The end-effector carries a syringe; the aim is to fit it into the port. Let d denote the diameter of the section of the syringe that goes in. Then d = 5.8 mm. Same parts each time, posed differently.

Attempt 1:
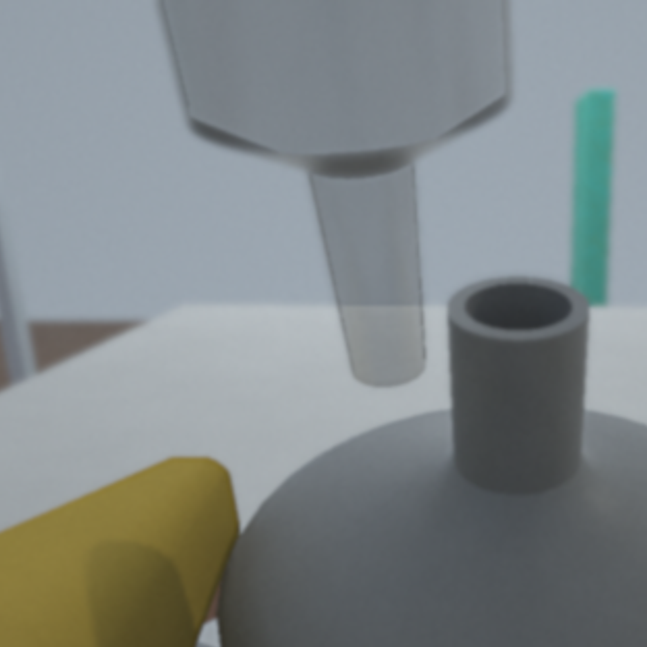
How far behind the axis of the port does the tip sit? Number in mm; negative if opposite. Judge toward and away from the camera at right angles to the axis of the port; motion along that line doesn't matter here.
-13.9

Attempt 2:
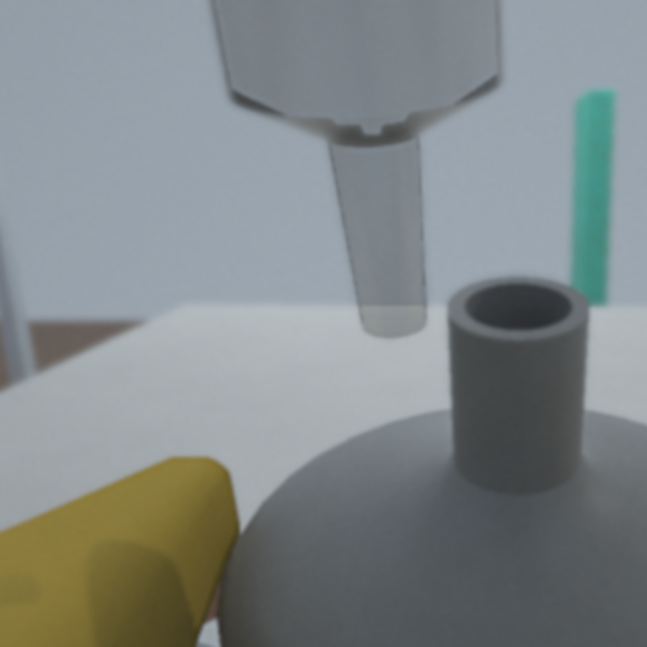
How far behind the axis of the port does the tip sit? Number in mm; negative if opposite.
-5.0

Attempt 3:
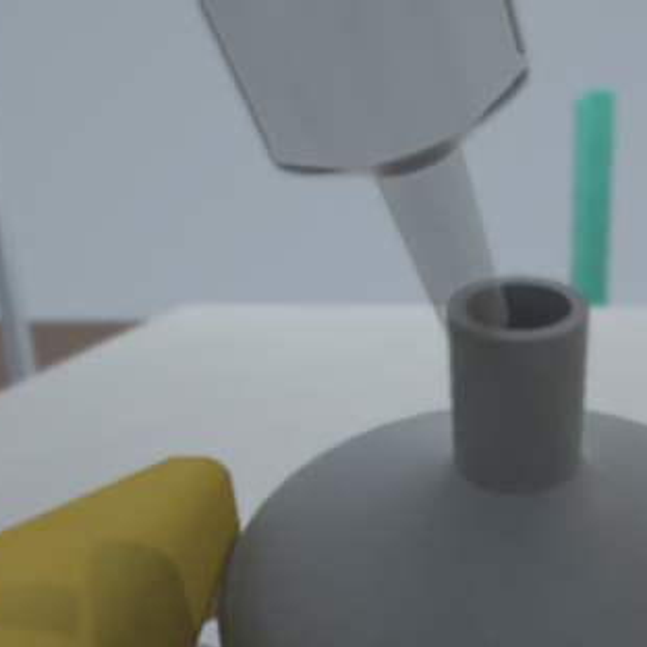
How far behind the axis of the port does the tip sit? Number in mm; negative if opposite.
-4.8

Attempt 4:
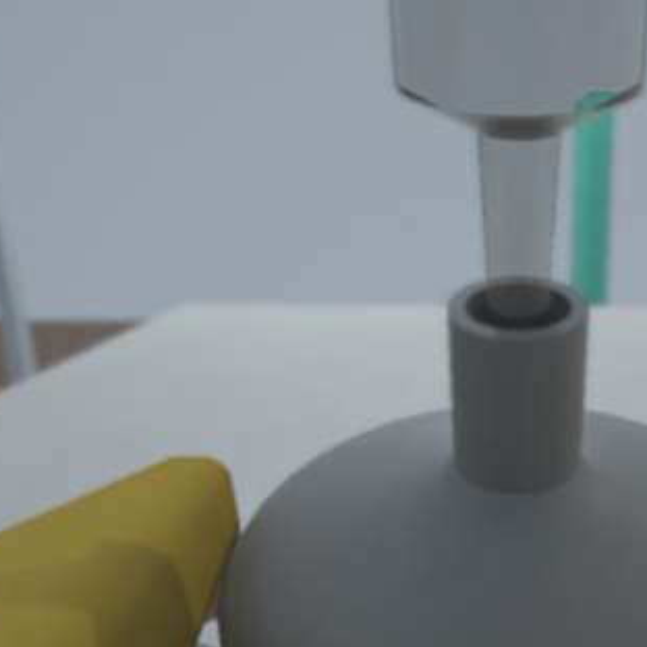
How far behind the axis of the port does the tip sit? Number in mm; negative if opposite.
0.0

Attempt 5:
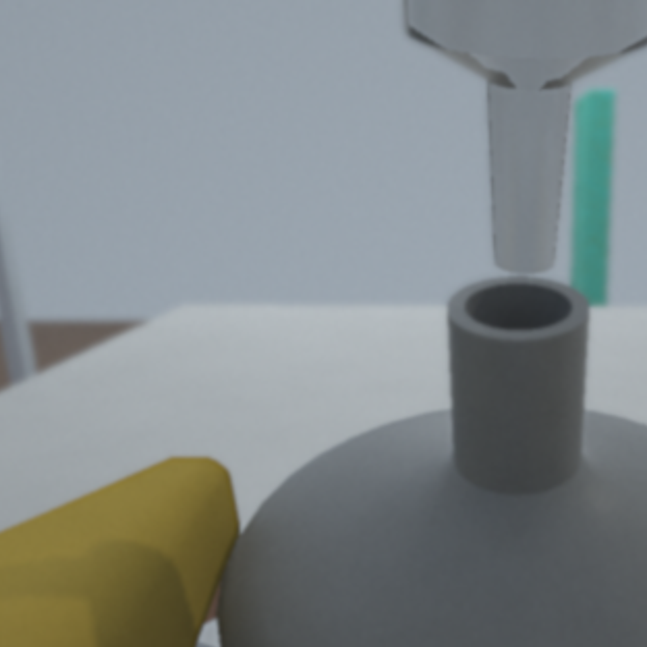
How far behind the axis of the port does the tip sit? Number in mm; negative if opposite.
1.3

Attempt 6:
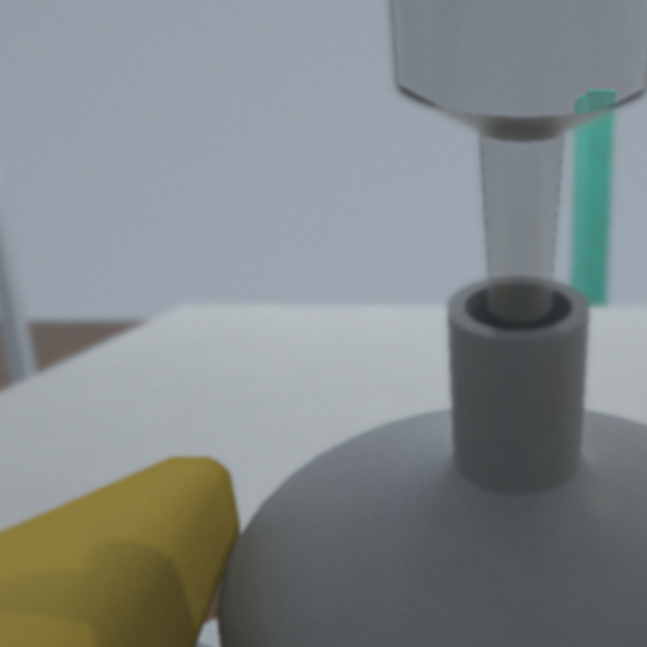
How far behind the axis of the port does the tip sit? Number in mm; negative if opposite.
-1.1
